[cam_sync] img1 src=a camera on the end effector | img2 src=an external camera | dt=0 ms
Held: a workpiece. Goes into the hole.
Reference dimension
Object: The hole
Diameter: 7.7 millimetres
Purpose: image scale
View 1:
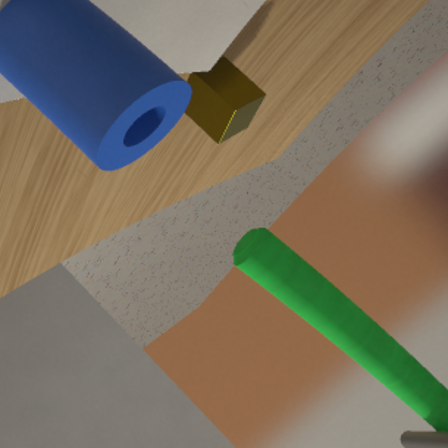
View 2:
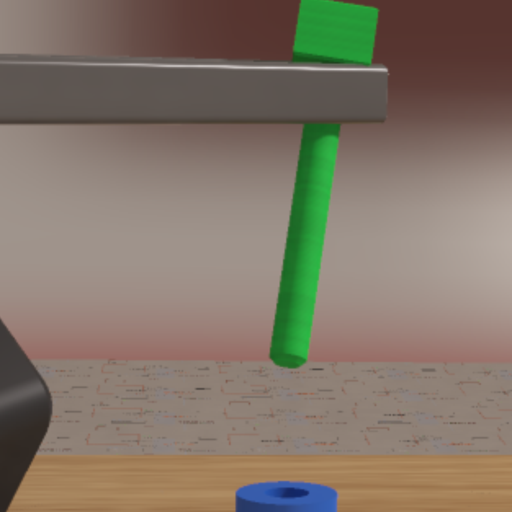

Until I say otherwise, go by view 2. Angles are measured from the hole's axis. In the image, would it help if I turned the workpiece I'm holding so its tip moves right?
Yes
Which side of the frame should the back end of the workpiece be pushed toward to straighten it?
Left
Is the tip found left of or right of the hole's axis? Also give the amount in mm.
Left, 0.4 mm
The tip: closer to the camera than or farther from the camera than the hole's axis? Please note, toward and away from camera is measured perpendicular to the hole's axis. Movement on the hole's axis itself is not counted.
Closer
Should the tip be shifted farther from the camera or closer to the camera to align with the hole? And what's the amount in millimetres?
Farther, 3.6 mm
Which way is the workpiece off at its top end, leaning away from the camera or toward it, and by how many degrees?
Away from the camera, 24.9°
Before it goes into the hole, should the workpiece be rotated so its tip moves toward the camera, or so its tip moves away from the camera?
It should be rotated so its tip moves away from the camera.
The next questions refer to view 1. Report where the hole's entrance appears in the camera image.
[144, 126]
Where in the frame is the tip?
[244, 241]
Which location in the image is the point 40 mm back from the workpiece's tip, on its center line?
[430, 399]
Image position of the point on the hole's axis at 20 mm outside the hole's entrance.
[241, 222]
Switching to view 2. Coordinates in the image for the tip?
[287, 364]
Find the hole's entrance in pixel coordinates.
[286, 492]
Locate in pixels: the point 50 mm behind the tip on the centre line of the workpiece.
[327, 90]
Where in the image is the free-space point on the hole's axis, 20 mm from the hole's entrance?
[289, 376]
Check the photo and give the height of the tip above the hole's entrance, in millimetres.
22.7 mm
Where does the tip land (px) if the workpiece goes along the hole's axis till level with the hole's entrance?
[284, 497]
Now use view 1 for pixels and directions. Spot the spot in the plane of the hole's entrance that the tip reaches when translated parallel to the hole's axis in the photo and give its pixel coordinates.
[129, 128]
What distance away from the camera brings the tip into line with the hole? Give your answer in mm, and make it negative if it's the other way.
3.2
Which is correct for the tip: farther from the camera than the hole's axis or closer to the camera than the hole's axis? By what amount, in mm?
Closer, 3.2 mm
